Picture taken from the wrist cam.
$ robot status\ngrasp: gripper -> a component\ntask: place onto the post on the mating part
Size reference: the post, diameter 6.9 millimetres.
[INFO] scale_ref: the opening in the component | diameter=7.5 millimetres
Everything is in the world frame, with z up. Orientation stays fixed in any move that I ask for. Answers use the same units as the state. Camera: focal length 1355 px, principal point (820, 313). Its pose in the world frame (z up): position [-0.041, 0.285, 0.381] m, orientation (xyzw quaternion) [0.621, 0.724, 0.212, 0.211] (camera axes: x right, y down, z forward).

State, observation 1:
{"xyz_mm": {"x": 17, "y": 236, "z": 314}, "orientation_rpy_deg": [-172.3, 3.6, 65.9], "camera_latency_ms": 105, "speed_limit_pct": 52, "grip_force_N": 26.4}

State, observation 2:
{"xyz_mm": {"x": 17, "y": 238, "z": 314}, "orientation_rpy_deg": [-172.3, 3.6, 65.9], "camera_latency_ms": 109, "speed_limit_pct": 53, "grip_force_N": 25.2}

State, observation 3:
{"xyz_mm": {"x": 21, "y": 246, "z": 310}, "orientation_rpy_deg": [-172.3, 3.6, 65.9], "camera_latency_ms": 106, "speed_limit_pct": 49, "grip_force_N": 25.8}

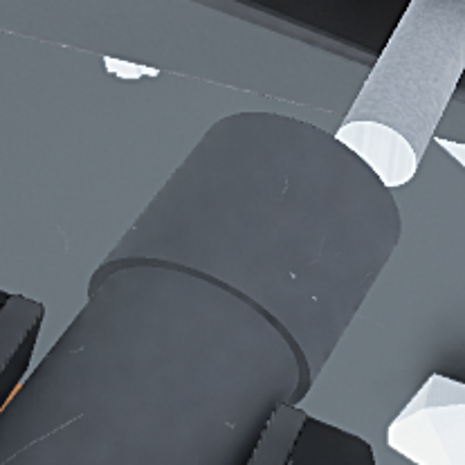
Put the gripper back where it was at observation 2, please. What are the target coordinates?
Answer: {"x": 17, "y": 238, "z": 314}
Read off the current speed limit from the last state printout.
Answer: 49%
